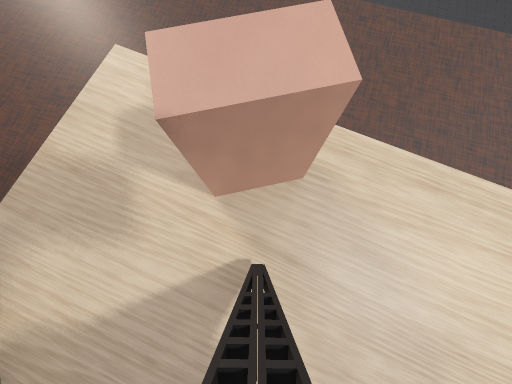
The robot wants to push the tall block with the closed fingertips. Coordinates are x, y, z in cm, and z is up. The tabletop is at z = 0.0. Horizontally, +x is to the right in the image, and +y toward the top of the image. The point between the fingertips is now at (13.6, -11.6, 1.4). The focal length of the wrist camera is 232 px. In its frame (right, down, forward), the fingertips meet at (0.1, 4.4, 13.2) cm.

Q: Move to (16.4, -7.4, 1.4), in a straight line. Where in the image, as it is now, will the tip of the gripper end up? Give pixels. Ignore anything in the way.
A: (302, 197)

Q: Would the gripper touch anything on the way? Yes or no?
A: No
